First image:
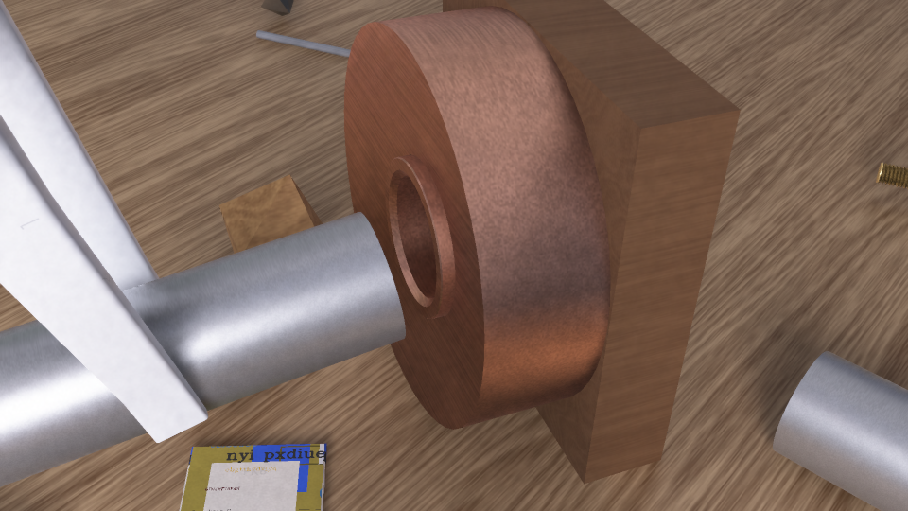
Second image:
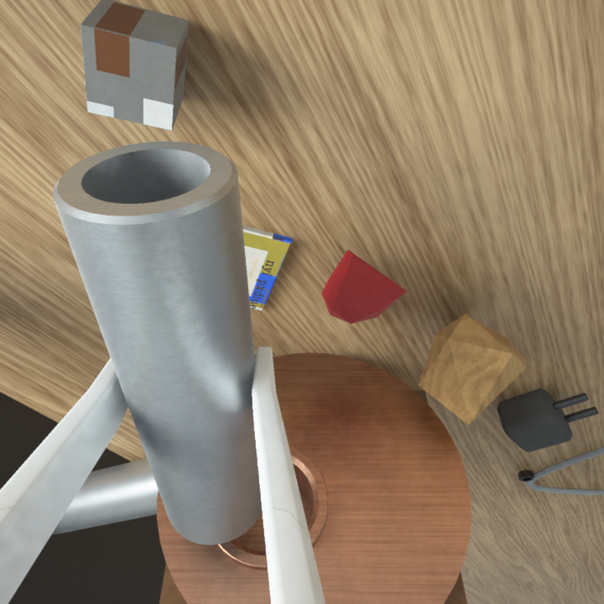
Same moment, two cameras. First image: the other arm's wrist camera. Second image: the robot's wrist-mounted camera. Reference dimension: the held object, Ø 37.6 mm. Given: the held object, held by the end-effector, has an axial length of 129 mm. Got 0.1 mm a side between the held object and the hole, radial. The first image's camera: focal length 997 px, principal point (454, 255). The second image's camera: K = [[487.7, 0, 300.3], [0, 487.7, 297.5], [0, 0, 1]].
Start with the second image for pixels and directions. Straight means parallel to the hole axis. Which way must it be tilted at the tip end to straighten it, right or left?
right
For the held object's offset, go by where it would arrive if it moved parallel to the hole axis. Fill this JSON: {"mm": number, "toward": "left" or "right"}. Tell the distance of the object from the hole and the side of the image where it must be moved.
{"mm": 18.2, "toward": "right"}
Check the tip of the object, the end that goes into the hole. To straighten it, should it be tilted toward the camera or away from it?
Away from it
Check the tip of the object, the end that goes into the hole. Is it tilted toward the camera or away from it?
Toward the camera
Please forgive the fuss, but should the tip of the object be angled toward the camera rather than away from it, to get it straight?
No
